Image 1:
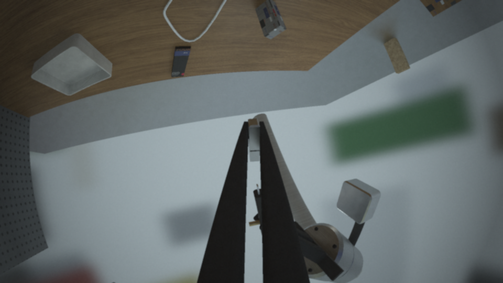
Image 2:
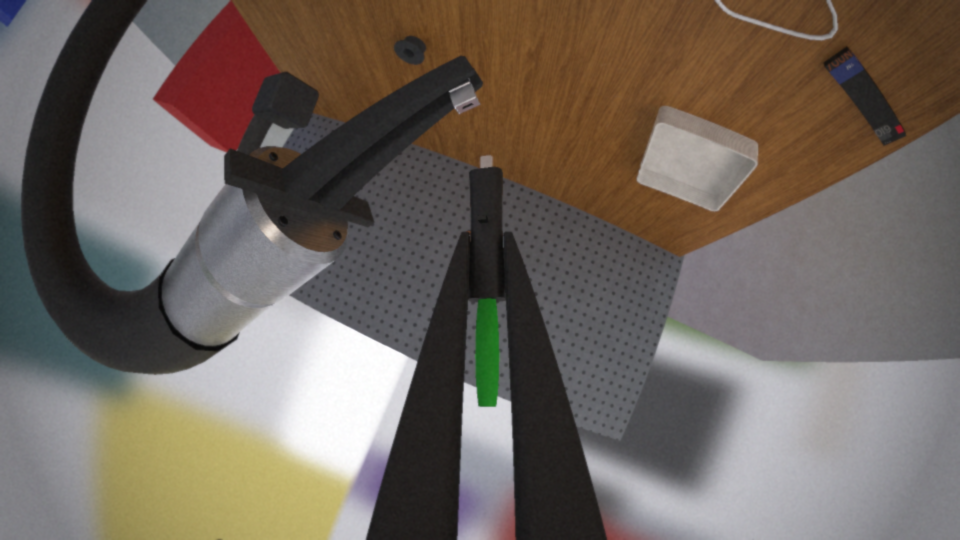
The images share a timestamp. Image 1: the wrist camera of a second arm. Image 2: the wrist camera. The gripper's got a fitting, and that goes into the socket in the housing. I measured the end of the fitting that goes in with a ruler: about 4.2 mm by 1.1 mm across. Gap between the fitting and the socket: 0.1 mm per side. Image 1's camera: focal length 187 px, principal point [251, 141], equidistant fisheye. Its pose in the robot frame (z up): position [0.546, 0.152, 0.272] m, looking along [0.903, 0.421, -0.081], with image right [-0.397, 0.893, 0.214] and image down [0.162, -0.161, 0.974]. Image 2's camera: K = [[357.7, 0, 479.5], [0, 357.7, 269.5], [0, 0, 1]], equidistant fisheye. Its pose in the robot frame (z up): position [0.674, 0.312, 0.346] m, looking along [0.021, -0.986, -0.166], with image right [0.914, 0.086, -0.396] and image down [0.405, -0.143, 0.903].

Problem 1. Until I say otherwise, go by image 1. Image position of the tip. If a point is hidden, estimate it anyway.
[257, 185]

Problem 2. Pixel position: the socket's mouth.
[254, 157]

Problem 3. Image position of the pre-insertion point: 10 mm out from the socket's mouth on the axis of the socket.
[254, 169]

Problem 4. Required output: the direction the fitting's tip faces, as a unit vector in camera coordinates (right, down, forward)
[-0.16, -0.93, -0.33]

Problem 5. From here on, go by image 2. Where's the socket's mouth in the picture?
[467, 106]

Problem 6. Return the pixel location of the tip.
[486, 156]

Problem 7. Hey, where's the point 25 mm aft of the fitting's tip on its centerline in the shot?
[486, 224]

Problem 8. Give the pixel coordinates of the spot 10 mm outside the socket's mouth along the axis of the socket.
[475, 125]

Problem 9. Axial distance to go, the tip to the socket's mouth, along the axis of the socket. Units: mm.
25.1 mm

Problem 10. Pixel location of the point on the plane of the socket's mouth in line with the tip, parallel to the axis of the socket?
[465, 103]

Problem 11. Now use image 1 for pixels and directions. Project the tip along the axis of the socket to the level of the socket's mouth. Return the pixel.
[257, 156]

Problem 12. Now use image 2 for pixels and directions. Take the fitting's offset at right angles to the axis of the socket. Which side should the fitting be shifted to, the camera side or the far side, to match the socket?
The far side, 2.0 mm.

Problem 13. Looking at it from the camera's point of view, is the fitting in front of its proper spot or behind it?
front

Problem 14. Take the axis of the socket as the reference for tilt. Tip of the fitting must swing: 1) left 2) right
1

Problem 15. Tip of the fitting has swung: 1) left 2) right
2

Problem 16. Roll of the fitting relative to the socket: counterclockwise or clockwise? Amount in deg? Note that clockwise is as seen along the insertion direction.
Hard to tell from this view: somewhere between 30.0 deg clockwise and 4.0 deg counterclockwise. A closer look or another angle would help.

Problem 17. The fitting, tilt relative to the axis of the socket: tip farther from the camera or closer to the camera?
Farther

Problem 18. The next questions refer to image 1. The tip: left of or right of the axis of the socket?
Right

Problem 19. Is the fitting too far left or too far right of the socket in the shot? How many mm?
Right, 2.0 mm

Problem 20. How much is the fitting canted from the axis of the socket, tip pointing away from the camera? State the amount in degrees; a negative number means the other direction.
14.8
